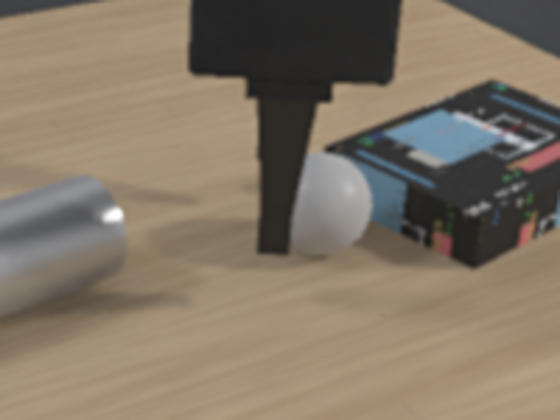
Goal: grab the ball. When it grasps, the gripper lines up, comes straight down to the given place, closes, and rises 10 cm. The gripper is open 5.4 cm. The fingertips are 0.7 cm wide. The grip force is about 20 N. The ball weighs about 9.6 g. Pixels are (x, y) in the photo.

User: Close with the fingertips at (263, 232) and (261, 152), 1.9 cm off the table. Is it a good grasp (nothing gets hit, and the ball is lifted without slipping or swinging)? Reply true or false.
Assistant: false
